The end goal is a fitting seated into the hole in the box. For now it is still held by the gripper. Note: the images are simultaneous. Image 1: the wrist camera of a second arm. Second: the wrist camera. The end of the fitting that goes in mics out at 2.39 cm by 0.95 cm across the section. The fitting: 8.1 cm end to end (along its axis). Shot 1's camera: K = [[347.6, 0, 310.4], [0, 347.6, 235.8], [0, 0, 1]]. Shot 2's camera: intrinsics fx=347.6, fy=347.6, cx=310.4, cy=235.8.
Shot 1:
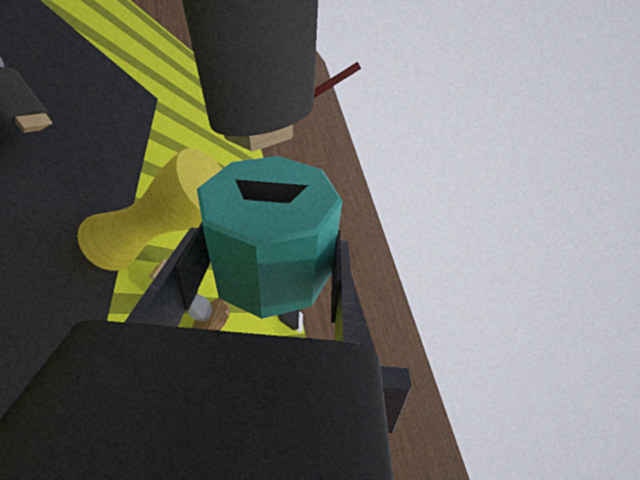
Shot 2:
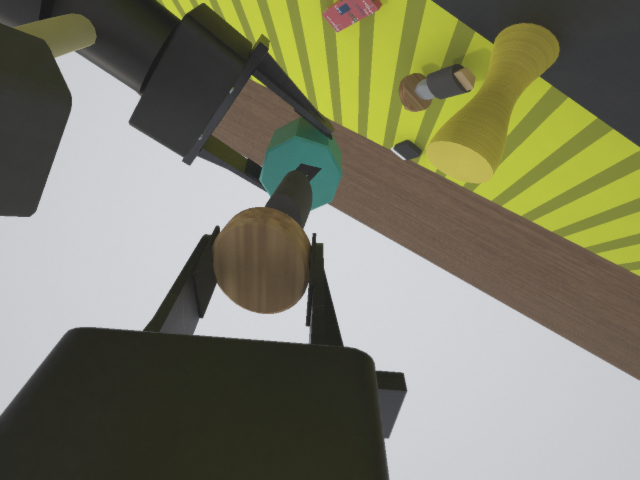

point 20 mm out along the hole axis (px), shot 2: [298, 192]
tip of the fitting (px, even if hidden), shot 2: [298, 193]

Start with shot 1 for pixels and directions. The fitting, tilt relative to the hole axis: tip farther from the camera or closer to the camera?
farther

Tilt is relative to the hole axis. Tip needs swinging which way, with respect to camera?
Toward the camera.
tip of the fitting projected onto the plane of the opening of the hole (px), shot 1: [267, 191]
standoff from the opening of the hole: 21.5 mm

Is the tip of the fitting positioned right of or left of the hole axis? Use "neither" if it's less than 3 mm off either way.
neither
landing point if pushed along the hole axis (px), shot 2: [300, 177]
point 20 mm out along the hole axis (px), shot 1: [267, 141]
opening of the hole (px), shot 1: [269, 191]

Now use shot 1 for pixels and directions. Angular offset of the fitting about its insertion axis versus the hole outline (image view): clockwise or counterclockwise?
counterclockwise
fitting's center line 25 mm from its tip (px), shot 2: [289, 210]
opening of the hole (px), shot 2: [300, 178]
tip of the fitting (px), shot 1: [265, 137]
